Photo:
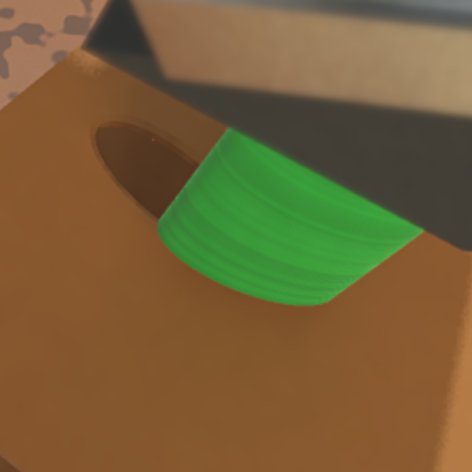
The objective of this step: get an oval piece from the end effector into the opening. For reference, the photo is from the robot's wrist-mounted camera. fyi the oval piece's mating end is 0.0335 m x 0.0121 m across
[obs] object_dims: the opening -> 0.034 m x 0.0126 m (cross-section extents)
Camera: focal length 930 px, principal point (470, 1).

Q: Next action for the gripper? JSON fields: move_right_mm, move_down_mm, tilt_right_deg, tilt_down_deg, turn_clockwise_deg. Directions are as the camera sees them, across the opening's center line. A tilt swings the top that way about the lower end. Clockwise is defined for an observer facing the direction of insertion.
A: {"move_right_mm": -14.1, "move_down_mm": -12.4, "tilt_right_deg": -2, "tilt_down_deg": 1, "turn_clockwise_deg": 19}
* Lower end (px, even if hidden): (247, 260)
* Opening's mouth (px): (174, 184)
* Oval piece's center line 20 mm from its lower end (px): (288, 220)
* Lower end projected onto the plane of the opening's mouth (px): (242, 265)
